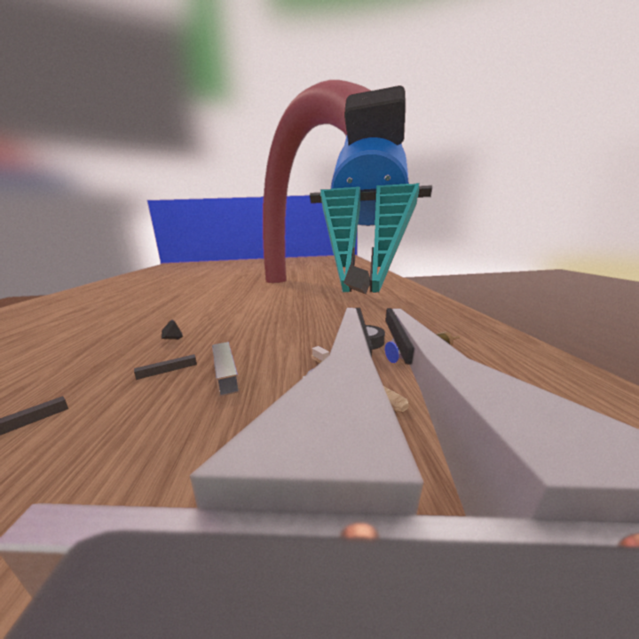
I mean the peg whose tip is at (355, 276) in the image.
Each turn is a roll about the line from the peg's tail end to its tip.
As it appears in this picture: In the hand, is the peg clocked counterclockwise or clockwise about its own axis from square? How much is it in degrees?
19° clockwise
